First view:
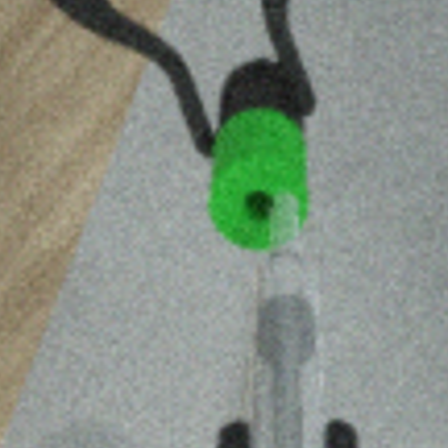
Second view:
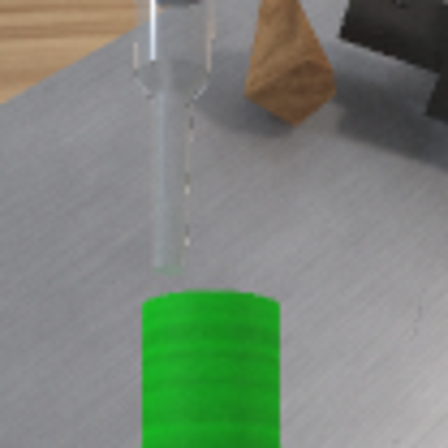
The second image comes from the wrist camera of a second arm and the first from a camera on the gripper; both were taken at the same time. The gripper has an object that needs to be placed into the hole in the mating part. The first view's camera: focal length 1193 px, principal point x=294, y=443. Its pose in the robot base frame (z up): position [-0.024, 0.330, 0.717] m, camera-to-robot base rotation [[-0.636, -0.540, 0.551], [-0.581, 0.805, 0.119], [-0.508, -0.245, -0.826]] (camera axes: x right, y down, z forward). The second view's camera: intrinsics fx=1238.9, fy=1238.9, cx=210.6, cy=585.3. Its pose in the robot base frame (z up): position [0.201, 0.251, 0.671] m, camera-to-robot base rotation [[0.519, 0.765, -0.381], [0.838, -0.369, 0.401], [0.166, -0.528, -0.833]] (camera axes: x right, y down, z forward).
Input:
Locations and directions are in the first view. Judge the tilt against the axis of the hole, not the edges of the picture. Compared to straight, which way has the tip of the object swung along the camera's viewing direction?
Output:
Toward the camera

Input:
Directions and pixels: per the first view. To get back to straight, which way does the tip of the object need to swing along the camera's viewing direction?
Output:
Away from the camera

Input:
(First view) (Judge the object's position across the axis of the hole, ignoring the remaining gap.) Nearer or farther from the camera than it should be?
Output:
nearer

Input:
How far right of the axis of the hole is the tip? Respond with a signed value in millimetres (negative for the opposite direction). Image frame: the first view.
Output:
4.5

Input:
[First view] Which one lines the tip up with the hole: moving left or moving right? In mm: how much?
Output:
left, 4.5 mm

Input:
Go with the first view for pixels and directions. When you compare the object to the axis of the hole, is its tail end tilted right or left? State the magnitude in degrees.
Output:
0°
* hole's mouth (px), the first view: x=258, y=205
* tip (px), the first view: x=284, y=203
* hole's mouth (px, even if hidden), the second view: x=211, y=308
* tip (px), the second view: x=169, y=270
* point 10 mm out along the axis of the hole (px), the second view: x=211, y=227
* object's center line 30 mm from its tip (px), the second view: x=173, y=34
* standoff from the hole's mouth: 4.7 mm
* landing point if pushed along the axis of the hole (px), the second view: x=169, y=307
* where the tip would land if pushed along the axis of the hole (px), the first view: x=284, y=192

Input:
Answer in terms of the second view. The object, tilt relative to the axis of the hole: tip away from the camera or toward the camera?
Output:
toward

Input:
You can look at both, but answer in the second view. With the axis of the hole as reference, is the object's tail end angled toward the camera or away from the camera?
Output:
away
